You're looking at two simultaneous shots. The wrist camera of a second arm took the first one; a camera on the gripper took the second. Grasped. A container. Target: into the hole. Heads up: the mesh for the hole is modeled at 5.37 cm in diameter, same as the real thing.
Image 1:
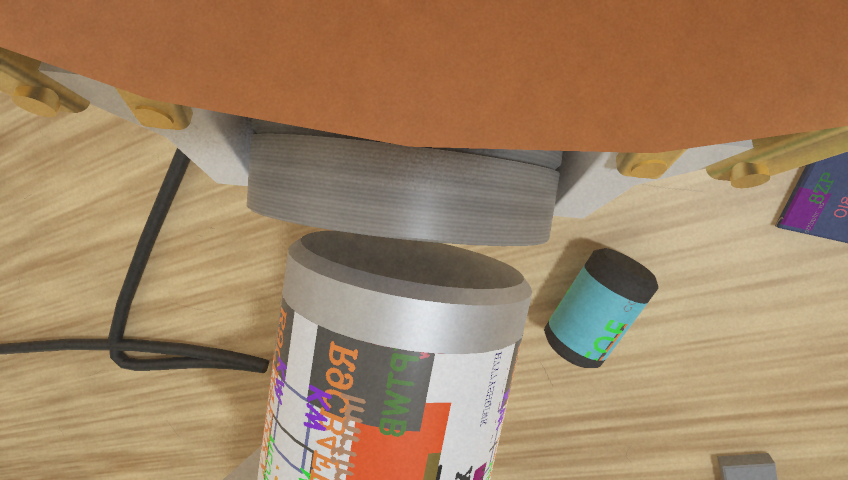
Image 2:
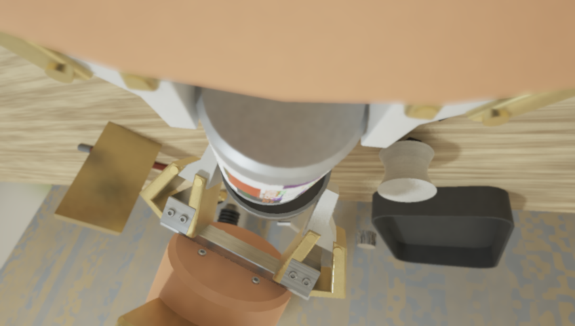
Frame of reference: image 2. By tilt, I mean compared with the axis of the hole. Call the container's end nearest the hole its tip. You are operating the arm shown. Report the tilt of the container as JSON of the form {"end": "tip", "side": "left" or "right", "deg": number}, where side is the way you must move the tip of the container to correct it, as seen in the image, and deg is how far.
{"end": "tip", "side": "right", "deg": 4}
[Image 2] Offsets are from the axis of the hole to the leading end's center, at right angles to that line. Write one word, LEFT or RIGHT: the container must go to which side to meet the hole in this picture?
RIGHT
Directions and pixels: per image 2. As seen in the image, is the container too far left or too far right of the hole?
Too far left
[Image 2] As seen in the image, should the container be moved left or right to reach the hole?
Right
